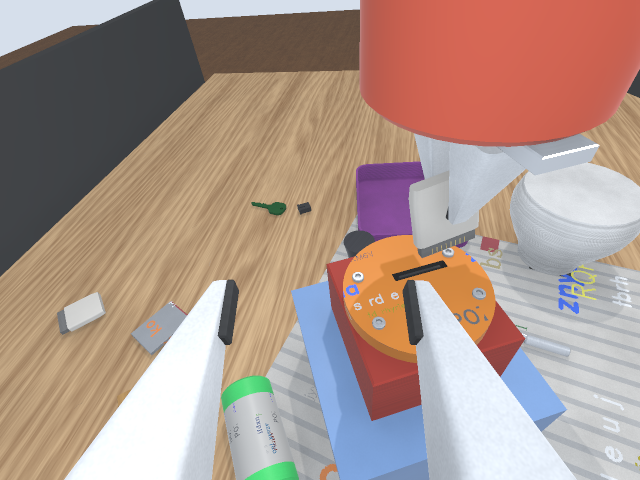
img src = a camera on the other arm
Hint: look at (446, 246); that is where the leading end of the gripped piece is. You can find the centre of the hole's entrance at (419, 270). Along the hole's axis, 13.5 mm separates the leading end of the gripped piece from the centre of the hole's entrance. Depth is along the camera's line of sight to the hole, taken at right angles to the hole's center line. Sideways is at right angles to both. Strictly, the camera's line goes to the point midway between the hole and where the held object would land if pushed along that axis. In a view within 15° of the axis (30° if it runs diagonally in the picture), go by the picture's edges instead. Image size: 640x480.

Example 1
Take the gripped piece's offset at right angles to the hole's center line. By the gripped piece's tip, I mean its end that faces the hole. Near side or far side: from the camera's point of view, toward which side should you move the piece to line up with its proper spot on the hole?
Near side

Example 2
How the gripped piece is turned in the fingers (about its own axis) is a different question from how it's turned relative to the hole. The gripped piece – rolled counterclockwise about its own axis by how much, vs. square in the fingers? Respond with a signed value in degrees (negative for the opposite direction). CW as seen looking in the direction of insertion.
+1

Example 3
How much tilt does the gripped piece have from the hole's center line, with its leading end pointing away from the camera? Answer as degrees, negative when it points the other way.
-2

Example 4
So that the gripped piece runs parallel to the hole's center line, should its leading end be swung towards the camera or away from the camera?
Away

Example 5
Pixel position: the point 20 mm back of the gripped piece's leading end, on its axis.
(445, 214)

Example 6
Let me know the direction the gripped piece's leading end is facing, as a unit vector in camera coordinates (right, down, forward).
[0.25, 0.75, 0.61]

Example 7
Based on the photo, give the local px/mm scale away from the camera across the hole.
1.4

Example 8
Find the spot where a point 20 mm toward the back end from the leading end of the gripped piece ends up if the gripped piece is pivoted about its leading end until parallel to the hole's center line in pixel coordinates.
(453, 216)

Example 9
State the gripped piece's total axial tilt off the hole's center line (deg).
11
